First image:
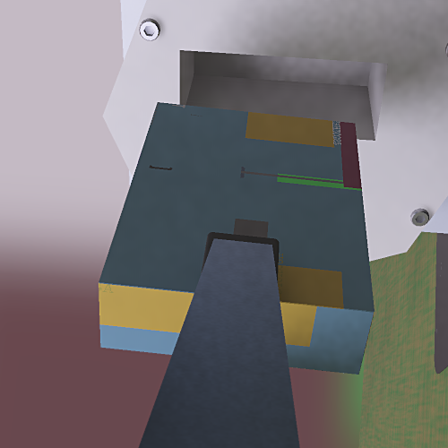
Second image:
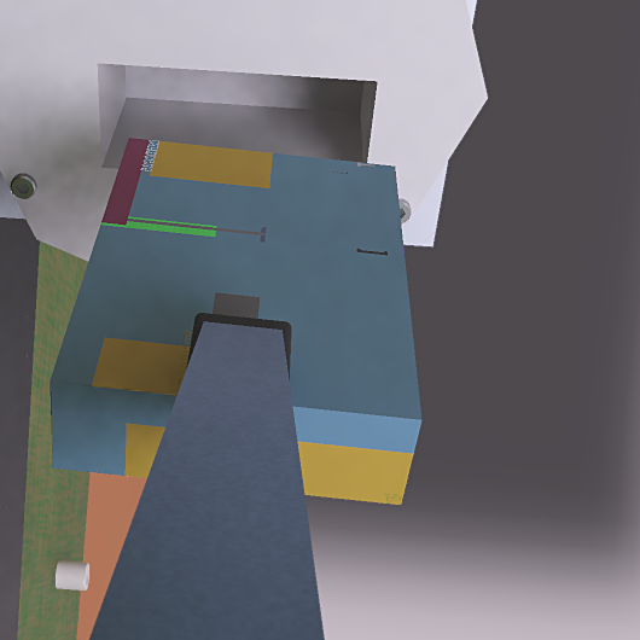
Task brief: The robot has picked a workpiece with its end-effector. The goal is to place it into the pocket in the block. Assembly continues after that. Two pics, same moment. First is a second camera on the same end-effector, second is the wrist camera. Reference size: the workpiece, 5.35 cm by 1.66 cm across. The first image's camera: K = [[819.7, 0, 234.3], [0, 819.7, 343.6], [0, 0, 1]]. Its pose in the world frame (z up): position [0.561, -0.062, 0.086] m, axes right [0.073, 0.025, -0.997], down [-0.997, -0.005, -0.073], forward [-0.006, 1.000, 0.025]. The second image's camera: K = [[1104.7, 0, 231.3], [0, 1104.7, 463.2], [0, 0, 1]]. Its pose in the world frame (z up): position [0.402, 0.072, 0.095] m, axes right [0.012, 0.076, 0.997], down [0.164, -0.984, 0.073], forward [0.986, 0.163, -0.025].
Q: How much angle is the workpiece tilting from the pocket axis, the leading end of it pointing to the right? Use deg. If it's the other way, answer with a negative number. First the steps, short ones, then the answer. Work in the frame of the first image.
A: Leading end at (253, 140)
30 mm back along its center line: (247, 196)
If it were straight, that would be at (247, 196)
The difference has a component of 0.0 px to the left
At about 4.03 px/mm, that's 0.0 / 4.03 = 0.0 mm
Its rear end leans asin(0.0 / 30) = 0° that way
Answer: 0

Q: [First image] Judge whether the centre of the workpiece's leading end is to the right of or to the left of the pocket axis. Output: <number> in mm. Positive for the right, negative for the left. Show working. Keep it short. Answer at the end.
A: Leading end at (253, 140), pocket at (280, 96)
Gap along the axis ≈ 30.4 mm
Pushed straight in, it lands at (258, 95)
Its miss has a component of 22.2 px to the left
Scale that way ≈ 3.29 px/mm
Offset = 22.2 / 3.29 = 6.7 mm
Answer: -6.7

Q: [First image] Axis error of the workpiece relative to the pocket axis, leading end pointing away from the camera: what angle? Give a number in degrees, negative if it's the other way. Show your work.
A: If it were straight, the workpiece would be seen about 27° from end-on
It's seen about 27° from end-on
Its rear end leans 27 - 27 = 0°
Answer: 0

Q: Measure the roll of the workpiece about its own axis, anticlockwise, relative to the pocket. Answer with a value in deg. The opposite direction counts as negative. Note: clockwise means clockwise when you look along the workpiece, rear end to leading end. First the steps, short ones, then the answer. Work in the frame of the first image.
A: Across its leading end, its midline runs from (156, 130) to (349, 151)
Matched to the pocket, that would run from (156, 134) to (350, 147)
So it's rolled about 2° clockwise
Answer: -2
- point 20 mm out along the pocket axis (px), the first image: (278, 125)
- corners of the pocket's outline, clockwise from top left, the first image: (179, 50), (388, 63), (375, 140), (179, 127)
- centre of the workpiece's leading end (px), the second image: (258, 189)
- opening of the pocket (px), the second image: (234, 126)
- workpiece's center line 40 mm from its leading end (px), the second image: (247, 293)
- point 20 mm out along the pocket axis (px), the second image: (228, 165)
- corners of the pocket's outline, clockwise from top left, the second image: (97, 63), (377, 81), (364, 185), (101, 167)
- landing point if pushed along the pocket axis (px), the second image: (264, 128)
